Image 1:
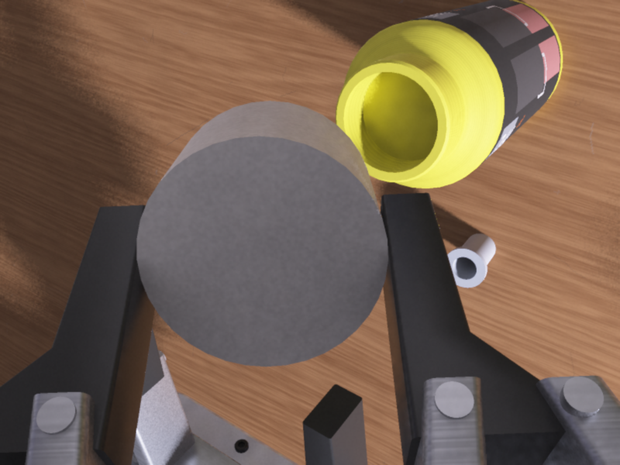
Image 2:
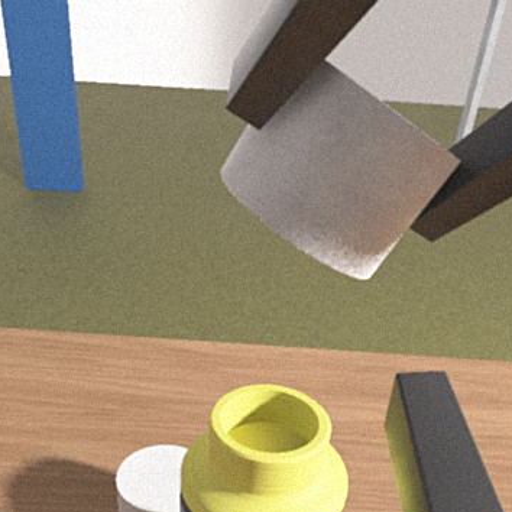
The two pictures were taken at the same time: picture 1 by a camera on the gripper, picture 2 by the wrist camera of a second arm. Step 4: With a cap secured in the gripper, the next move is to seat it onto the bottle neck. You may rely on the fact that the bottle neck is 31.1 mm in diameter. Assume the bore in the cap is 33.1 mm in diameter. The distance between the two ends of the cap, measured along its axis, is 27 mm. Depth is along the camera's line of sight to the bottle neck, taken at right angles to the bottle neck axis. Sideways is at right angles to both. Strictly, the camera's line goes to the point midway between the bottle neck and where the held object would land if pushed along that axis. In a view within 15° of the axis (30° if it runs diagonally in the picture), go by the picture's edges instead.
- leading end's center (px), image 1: [272, 200]
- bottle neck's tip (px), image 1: [389, 123]
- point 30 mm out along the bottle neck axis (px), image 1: [332, 154]
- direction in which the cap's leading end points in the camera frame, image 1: [0.00, -0.37, 0.93]
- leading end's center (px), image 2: [296, 223]
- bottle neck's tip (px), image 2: [270, 419]
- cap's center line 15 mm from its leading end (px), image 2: [341, 157]
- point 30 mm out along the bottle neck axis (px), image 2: [282, 318]
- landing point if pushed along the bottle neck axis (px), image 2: [271, 425]
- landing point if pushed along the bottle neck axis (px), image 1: [388, 132]

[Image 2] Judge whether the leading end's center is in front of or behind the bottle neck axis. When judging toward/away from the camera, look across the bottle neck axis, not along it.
in front

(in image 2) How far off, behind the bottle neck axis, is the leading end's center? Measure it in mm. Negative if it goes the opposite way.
-2

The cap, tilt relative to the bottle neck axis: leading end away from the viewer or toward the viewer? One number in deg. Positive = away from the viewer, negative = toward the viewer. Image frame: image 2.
-10

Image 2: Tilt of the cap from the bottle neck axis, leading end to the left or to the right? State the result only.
left

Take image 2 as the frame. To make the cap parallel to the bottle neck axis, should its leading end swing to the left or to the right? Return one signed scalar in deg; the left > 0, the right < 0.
-28

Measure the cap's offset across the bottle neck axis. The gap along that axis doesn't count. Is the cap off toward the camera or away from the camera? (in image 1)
away from the camera

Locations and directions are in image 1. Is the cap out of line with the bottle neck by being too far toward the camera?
No
